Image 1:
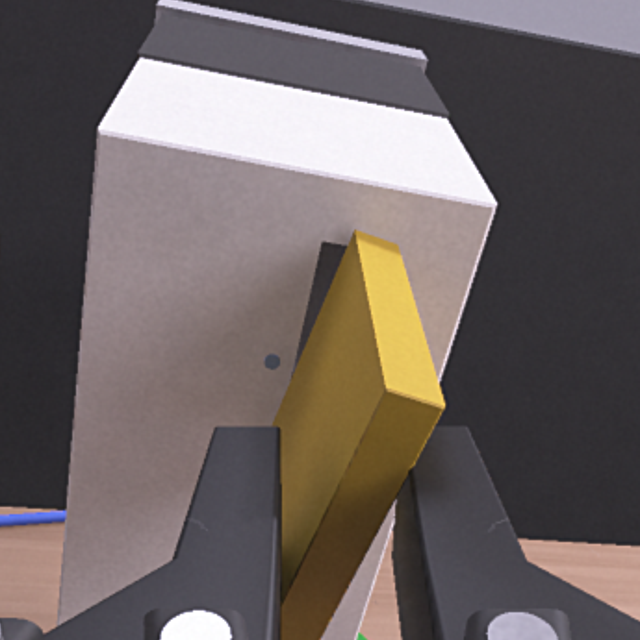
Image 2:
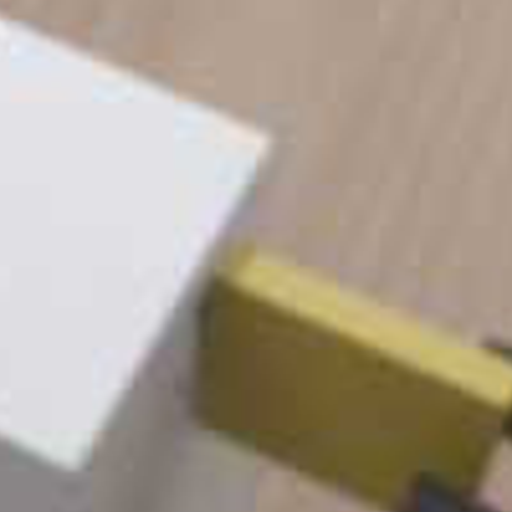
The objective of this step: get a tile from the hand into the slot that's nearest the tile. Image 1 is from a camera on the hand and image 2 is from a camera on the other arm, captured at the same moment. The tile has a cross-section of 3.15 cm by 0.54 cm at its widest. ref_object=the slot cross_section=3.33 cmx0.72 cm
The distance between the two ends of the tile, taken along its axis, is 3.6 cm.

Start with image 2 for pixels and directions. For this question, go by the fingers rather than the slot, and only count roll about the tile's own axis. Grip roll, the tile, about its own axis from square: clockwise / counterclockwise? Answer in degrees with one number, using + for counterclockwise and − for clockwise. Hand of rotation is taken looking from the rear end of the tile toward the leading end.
-20
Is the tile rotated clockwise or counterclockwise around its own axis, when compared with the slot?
Clockwise
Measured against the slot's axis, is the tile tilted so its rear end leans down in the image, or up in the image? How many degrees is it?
0°
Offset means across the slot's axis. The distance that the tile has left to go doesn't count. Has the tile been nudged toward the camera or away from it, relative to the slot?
Toward it
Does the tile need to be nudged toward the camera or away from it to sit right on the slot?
Away from it
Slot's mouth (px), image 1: (322, 369)
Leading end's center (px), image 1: (326, 349)
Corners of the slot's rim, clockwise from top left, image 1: (321, 241), (382, 251), (322, 478), (270, 471)
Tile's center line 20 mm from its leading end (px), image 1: (335, 438)
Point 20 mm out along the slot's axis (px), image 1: (330, 460)
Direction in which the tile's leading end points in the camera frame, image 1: [-0.02, -0.54, 0.84]
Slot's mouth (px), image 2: (208, 344)
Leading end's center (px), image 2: (209, 334)
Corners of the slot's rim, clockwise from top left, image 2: (224, 253), (219, 380), (193, 426), (195, 303)
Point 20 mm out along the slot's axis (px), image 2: (359, 415)
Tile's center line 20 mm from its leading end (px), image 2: (362, 405)
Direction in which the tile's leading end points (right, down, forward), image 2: [-0.89, -0.38, 0.25]
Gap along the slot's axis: 0.1 mm
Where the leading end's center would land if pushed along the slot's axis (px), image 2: (208, 334)
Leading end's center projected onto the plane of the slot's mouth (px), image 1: (326, 349)
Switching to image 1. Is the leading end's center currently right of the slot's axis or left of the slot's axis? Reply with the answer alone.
Right
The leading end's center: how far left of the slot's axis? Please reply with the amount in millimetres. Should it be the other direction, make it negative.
-0.7
